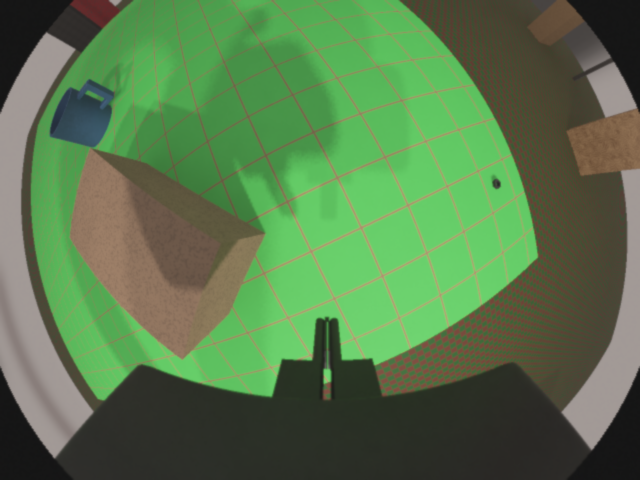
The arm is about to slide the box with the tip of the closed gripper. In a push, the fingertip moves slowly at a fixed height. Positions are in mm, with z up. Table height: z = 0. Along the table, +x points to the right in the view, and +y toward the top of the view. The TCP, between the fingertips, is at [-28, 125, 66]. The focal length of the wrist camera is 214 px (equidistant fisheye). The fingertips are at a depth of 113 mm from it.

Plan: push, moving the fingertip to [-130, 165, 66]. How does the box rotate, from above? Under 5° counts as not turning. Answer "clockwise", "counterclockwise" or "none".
none
